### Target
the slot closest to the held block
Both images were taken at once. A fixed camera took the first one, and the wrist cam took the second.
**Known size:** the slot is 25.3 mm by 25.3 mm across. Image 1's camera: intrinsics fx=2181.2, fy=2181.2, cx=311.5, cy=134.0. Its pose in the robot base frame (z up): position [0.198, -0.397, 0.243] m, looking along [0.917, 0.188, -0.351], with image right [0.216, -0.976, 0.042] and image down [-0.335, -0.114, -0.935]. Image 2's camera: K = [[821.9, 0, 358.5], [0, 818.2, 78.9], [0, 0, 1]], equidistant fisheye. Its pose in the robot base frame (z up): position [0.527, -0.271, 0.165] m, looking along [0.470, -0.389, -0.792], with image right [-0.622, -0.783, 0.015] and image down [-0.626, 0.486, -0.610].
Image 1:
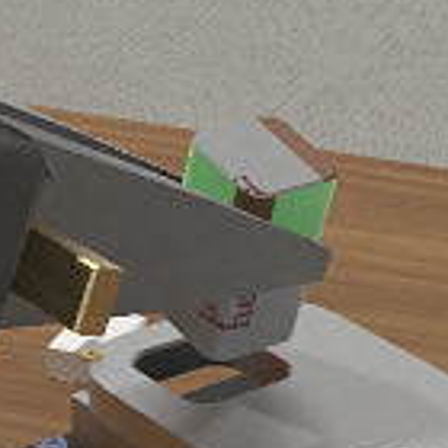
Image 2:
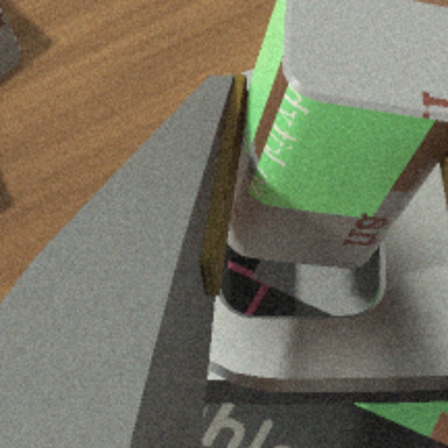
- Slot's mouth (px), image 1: x=211, y=365
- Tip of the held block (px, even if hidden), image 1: x=223, y=319
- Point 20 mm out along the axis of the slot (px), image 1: x=214, y=273
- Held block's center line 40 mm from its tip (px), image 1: x=265, y=155
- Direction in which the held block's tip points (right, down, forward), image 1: [-0.22, 0.82, 0.53]
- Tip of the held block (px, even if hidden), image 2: x=299, y=198
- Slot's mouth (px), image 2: x=300, y=241
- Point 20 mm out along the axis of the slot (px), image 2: x=294, y=177
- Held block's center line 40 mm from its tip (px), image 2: x=380, y=31
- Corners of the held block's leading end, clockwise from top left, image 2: x=234, y=131, x=364, y=150, x=367, y=269, x=226, y=252
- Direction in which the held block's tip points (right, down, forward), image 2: [-0.29, 0.59, 0.75]
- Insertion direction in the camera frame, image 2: [-0.01, 0.61, 0.79]
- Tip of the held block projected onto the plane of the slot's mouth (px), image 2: x=301, y=226
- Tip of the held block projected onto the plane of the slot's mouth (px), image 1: x=222, y=361

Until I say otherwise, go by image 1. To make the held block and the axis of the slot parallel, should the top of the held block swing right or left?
Left

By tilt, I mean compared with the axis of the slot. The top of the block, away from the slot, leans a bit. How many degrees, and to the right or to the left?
10° to the right

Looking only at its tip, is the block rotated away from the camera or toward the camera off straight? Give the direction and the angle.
Away from the camera, 12°

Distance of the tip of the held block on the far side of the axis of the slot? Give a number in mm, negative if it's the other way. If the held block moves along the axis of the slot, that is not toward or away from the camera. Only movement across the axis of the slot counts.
1.5

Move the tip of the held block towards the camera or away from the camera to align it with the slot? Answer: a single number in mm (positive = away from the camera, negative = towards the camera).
-1.5

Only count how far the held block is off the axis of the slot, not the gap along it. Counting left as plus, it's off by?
-2.1 mm

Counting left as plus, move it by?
2.1 mm
